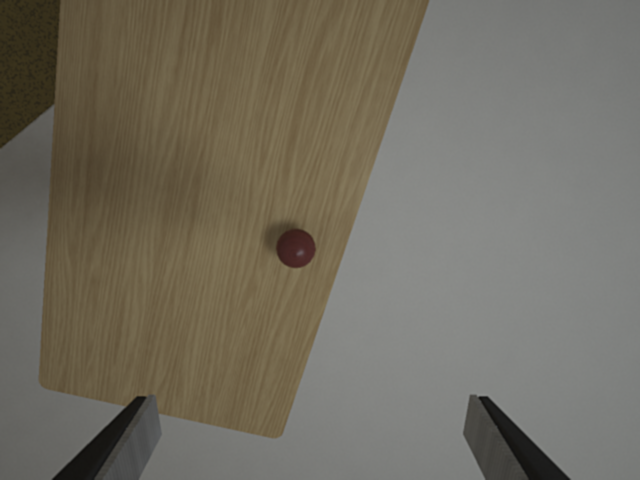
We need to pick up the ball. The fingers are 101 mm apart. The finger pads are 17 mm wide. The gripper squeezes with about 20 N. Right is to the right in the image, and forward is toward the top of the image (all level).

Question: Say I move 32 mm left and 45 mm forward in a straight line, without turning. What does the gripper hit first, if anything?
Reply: Nothing
